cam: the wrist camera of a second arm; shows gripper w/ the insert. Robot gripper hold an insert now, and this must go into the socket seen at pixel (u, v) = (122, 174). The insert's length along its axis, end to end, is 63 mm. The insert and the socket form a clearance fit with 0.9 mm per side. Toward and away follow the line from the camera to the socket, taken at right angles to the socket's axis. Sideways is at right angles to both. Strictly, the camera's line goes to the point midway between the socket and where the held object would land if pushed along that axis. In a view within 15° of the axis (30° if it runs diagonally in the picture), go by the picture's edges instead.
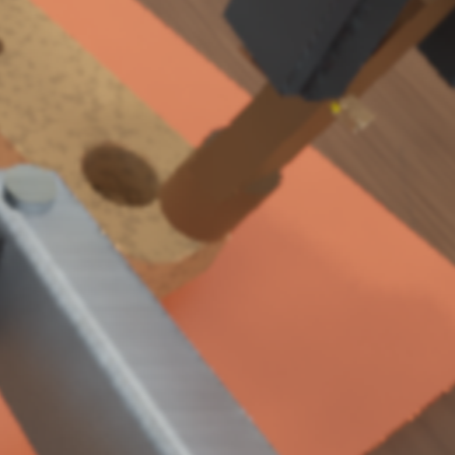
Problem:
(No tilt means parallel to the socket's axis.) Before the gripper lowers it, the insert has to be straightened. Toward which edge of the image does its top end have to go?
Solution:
Left
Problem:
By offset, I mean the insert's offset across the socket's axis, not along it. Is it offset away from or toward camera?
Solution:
Toward
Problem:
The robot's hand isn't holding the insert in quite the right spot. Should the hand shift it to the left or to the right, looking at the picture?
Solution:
It should shift it to the left.
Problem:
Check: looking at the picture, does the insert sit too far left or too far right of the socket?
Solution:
Too far right
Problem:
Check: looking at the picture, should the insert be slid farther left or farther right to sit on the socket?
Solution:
Farther left
